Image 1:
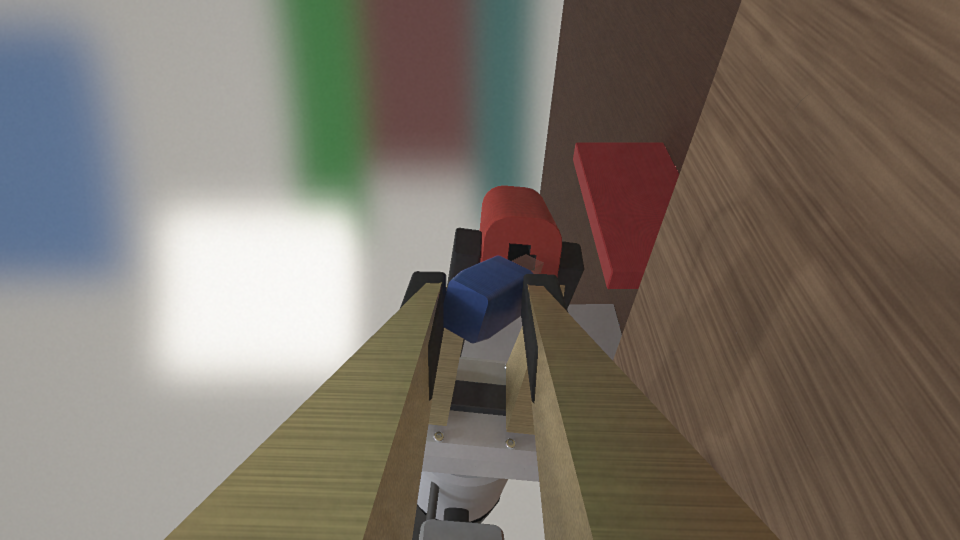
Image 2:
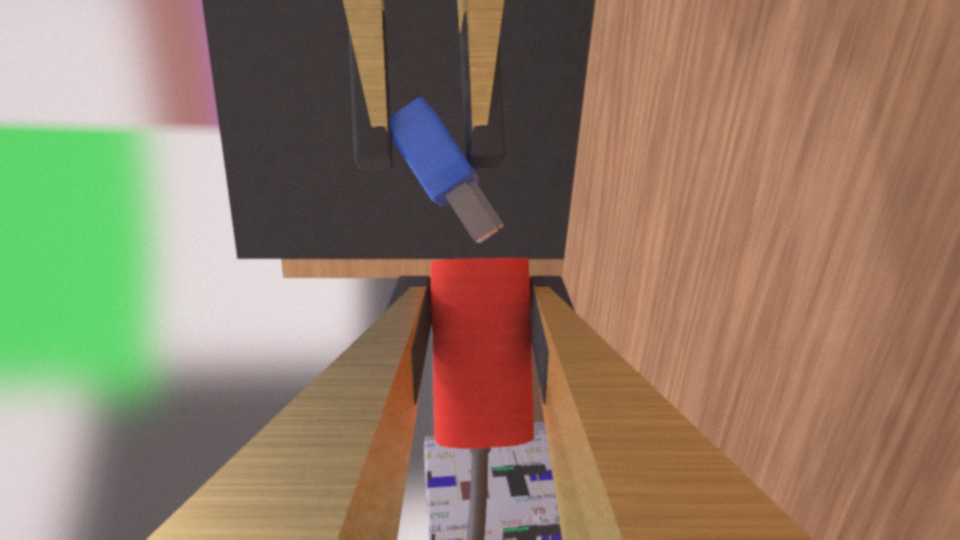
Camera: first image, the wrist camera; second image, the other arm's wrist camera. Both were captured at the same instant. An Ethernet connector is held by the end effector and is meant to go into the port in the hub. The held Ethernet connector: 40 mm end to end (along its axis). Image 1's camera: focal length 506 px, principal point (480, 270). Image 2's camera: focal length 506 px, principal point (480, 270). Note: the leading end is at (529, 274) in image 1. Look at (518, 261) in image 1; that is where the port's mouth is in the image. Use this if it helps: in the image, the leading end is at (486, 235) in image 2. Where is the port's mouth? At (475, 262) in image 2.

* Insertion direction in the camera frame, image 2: [0.03, 1.00, -0.04]
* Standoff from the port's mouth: 7.2 mm
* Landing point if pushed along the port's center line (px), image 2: (487, 261)

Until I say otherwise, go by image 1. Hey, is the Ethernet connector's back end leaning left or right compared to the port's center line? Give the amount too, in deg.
28.2° left

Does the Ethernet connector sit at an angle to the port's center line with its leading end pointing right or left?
Right
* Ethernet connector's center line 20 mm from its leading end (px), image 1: (500, 290)

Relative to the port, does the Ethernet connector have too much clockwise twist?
Yes.

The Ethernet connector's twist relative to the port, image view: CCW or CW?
CW
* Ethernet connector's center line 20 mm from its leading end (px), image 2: (448, 176)
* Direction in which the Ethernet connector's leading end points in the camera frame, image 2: [0.54, 0.84, -0.05]
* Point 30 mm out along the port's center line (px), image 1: (526, 299)

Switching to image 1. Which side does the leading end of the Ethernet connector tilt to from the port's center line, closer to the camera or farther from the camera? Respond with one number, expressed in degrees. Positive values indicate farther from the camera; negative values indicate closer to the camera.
+14.3

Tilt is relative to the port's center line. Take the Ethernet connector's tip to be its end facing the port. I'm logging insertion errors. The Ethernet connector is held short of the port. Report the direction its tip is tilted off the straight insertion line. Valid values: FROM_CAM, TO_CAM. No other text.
FROM_CAM

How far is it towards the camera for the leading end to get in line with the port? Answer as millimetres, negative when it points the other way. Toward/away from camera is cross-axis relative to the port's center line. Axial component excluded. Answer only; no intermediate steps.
+2.5

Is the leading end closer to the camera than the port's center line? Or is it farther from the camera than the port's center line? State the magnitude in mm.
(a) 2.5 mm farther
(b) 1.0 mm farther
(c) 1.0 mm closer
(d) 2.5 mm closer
a
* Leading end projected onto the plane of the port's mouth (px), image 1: (527, 266)

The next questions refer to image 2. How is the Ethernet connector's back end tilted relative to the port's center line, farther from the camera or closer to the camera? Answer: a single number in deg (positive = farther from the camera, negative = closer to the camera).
+1.0

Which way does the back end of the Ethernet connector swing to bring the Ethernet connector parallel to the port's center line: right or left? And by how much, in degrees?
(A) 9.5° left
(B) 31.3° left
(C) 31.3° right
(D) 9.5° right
C

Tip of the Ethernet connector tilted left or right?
Right
